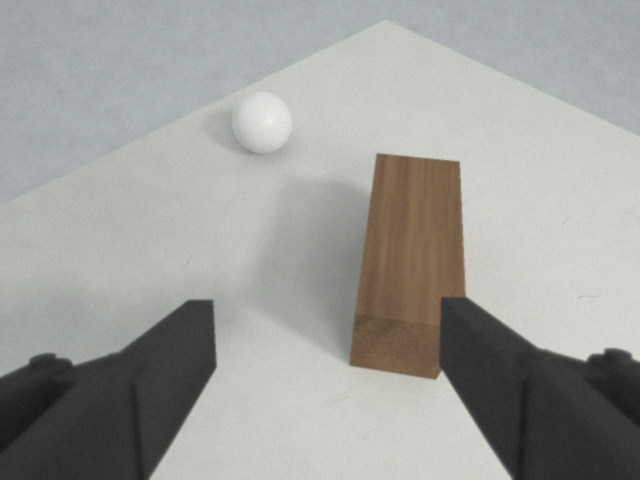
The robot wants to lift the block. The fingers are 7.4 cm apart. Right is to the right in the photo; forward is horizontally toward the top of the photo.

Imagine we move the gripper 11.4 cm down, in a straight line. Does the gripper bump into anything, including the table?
Yes.
